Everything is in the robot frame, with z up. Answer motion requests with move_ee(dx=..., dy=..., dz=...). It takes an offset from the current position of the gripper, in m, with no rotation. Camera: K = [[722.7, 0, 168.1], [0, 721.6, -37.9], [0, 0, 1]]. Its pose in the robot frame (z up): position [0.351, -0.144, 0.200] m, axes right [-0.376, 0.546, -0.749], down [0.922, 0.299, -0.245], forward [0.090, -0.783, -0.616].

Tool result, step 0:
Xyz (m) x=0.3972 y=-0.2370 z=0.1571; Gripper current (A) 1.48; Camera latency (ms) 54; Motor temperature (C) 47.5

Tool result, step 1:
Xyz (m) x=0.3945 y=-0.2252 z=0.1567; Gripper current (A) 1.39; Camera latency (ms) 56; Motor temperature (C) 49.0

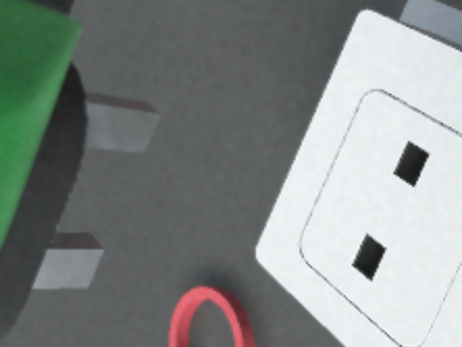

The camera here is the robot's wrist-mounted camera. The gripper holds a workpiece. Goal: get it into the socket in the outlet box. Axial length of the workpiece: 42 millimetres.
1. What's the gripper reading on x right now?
0.3945 m
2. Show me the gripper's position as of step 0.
x=0.3972 y=-0.2370 z=0.1571
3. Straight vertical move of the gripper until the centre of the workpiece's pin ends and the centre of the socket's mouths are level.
move_ee(dx=0.0000, dy=0.0000, dz=-0.0717)
